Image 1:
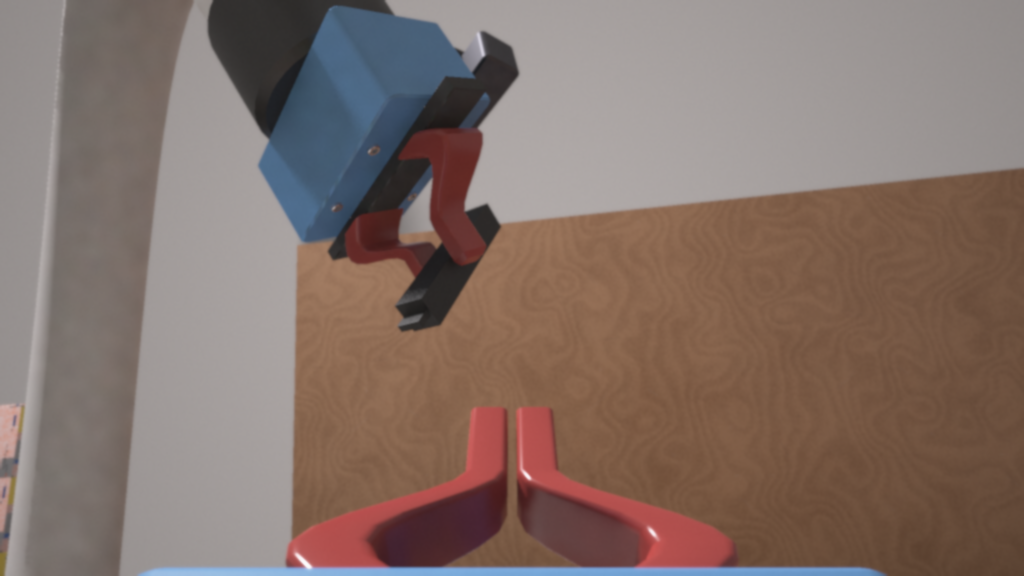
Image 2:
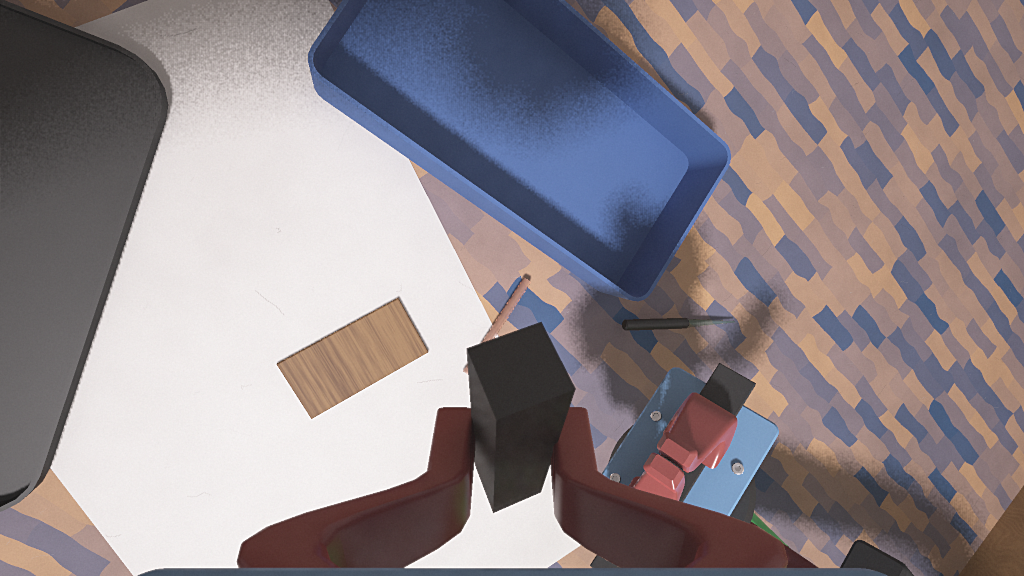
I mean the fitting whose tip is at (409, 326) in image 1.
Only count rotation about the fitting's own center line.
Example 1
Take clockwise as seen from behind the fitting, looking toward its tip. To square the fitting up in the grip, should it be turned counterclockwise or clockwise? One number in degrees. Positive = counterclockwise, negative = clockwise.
-23

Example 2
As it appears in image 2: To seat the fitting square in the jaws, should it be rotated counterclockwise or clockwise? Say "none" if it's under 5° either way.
Clockwise

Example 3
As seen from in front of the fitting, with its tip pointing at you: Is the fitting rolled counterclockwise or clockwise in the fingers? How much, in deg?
23° clockwise
